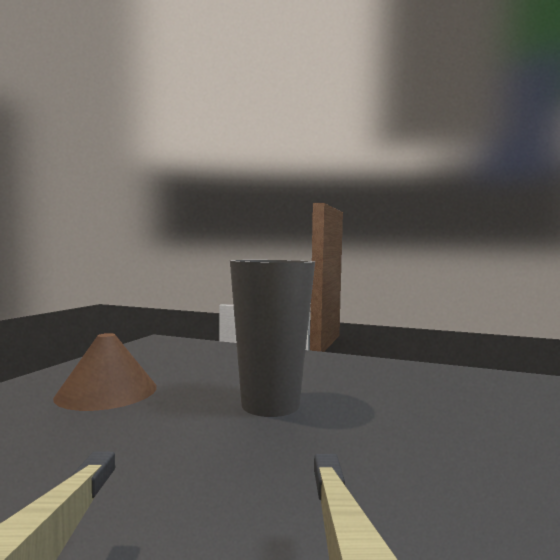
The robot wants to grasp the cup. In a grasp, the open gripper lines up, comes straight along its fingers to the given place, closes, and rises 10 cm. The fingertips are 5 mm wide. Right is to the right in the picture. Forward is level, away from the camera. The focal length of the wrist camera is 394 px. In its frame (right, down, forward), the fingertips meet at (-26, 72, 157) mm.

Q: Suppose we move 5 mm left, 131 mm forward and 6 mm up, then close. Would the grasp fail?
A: Yes

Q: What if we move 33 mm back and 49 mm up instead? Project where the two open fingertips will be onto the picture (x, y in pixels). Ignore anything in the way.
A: (67, 362) and (326, 366)
